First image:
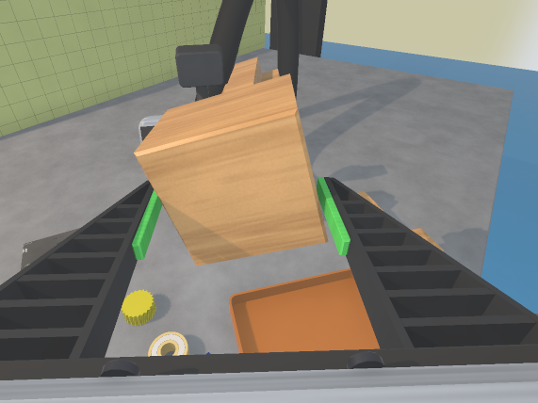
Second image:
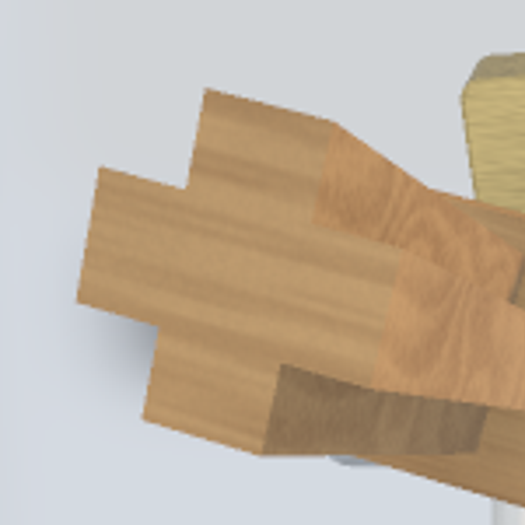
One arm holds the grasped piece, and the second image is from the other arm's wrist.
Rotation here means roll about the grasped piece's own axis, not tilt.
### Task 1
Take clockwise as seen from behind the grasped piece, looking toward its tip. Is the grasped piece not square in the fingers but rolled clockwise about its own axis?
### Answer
no
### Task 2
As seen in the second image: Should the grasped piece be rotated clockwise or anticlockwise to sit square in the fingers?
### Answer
anticlockwise
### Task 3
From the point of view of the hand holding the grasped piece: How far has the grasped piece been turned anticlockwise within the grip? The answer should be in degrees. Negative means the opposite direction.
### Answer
+17
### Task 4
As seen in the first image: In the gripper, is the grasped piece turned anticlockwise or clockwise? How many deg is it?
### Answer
anticlockwise, 17°
